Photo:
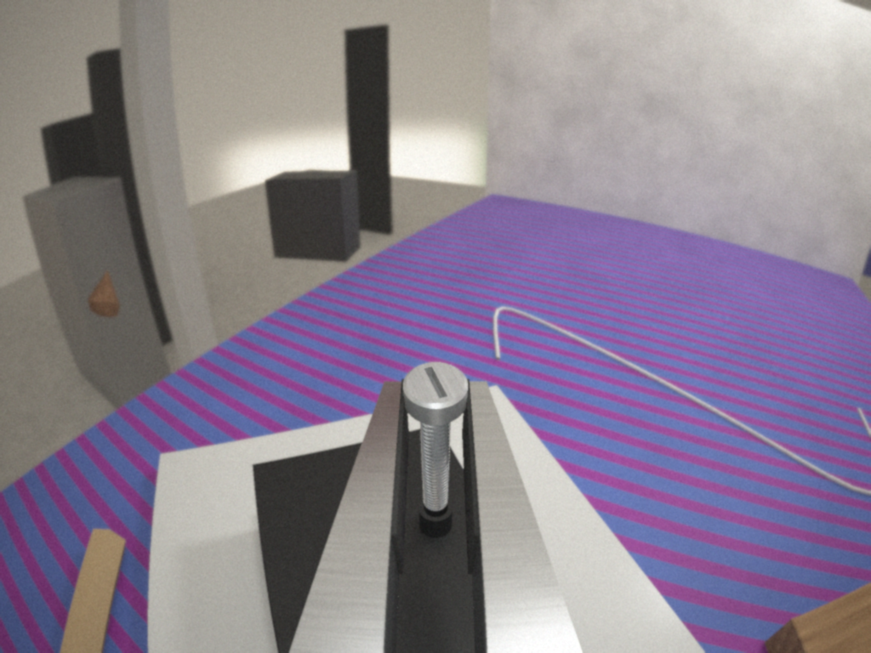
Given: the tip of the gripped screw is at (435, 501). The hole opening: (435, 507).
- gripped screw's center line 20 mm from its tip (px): (435, 453)
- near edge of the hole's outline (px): (435, 517)
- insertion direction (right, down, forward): [0.00, 0.87, 0.50]
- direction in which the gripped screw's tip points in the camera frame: [0.00, 0.78, 0.62]
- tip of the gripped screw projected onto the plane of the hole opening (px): (435, 542)
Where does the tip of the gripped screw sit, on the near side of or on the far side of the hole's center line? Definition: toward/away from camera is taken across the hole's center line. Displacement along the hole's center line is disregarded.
near side
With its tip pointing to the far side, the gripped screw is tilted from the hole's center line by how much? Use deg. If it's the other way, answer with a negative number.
9
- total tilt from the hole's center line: 9°
